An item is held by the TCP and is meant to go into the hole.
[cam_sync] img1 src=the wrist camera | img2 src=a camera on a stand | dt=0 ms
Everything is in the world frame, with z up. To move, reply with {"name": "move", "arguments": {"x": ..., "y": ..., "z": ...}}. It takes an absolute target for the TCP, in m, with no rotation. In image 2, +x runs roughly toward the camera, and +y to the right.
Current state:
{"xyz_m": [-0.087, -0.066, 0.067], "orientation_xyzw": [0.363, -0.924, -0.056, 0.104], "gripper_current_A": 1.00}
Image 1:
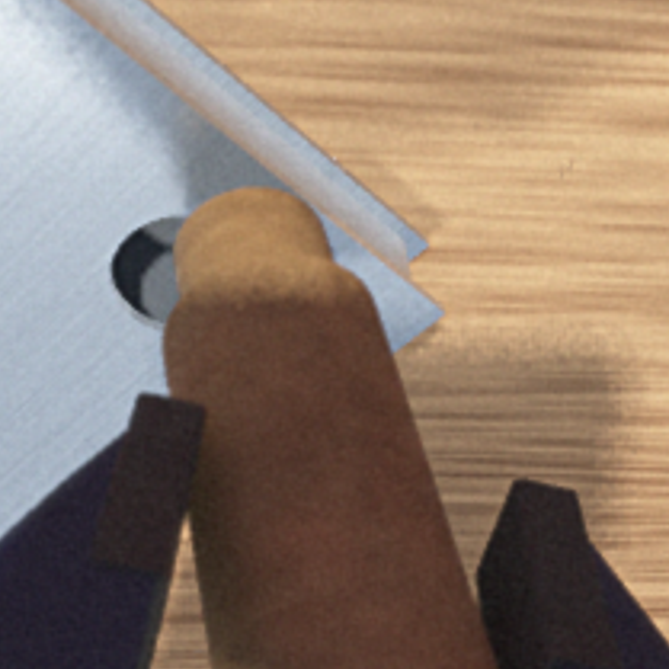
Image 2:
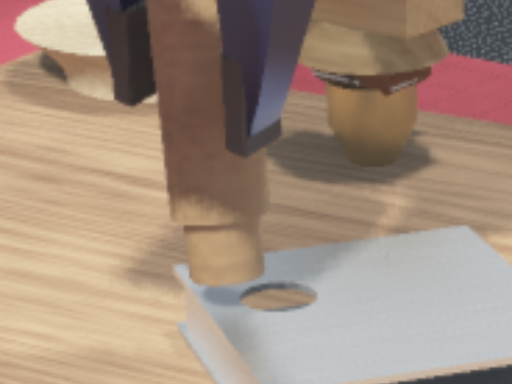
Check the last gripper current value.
1.00 A
